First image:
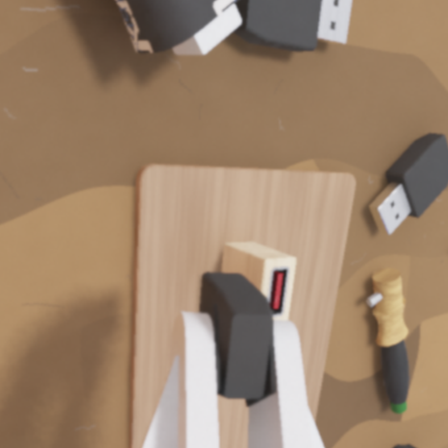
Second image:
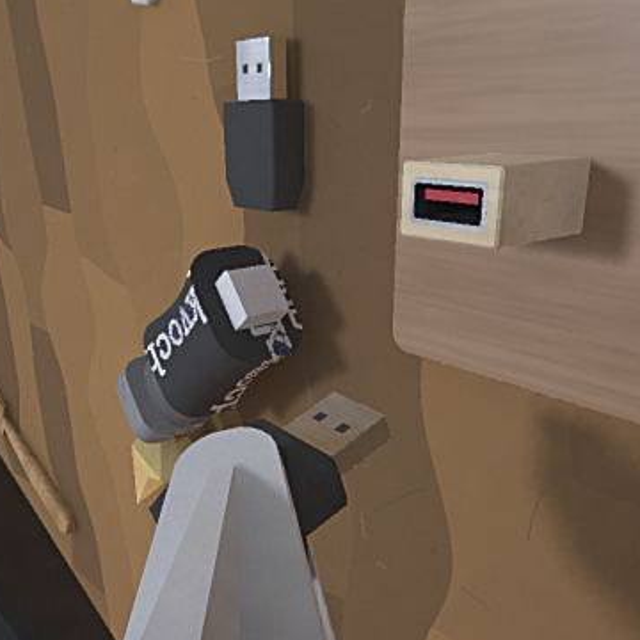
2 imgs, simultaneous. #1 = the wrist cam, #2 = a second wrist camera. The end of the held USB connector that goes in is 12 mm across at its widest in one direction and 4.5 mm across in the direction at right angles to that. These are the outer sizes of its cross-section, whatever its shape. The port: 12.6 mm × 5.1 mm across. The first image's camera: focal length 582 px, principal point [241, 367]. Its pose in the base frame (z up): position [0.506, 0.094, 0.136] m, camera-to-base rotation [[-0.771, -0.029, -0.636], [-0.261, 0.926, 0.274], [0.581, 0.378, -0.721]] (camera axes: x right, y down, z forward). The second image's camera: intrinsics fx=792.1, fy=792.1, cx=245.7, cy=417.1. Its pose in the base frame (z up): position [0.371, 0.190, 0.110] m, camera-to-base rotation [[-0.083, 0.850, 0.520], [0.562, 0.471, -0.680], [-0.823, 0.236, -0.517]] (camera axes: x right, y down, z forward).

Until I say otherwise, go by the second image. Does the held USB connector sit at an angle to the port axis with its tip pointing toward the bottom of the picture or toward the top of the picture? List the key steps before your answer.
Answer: Tip at [362, 413]
10 mm back along its center line: [313, 450]
If it were straight, that would be at [311, 429]
The difference has a component of 21.7 px toward the bottom of the picture
At about 6.79 px/mm, that's 21.7 / 6.79 = 3.2 mm
Its rear end leans asin(3.2 / 10) = 19° that way, so its tip points toward the top of the picture
Answer: Up
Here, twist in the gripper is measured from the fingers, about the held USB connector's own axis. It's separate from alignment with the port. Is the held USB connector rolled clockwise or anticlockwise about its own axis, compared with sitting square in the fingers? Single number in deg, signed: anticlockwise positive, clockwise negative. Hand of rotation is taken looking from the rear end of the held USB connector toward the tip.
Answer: 3
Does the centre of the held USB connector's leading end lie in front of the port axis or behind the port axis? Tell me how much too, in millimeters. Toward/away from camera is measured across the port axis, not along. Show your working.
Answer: The second image: tip at [362, 413], port at [446, 203]
The first image: tip at [206, 300], port at [277, 292]
Let g be the gap along the axis, d the offset away from the second image's camera, and s the offset downward in the second image
s ≈ 27.0 mm
In the second image it looks 14.6 mm out along the axis: 0.67 g + 0.73 d - 0.12 s = 14.6
In the first image it looks -13.6 mm out along the axis: 0.69 g - 0.5 d - 0.53 s = -13.6
Solving: g = 11.3 mm, d = 14.1 mm
Answer: 14.1 mm behind
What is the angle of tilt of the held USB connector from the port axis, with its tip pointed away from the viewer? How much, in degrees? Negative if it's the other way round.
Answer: -9
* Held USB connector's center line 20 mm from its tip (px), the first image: [228, 330]
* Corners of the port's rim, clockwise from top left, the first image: [273, 269], [287, 268], [281, 313], [267, 315]
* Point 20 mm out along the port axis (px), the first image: [329, 315]
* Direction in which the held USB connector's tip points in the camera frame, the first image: [-0.26, -0.38, 0.88]
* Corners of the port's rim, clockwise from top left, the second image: [414, 182], [484, 187], [481, 226], [413, 217]
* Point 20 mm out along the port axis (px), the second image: [338, 218]
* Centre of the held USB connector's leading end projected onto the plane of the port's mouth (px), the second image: [415, 397]
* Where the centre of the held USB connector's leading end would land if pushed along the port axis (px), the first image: [180, 286]
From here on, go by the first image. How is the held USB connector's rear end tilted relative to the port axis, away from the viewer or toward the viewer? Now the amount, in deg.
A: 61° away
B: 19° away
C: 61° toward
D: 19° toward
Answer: D
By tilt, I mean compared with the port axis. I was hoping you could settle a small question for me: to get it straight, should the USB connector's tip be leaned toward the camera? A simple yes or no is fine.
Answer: Yes
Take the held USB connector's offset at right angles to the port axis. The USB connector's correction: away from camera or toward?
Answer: Away from the camera.
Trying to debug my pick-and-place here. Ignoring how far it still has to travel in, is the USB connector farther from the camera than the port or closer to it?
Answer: Closer
